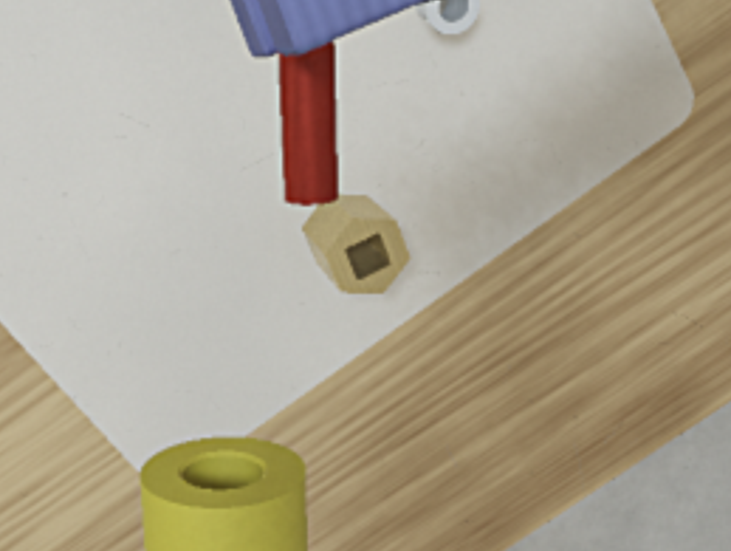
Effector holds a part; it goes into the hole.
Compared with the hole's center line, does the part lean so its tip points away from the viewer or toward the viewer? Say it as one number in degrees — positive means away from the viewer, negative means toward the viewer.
4.1
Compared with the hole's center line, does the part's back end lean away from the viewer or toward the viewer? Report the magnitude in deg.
toward, 4.1°
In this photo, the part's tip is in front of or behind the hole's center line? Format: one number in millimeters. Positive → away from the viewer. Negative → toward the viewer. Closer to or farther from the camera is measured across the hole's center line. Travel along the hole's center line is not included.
15.3
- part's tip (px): (311, 198)
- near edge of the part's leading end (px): (312, 205)
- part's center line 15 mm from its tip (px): (306, 55)
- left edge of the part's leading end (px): (283, 200)
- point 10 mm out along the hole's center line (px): (218, 374)
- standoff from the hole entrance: 24.2 mm
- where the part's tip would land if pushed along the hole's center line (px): (315, 409)
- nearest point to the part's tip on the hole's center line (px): (212, 229)
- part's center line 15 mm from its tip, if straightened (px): (308, 54)
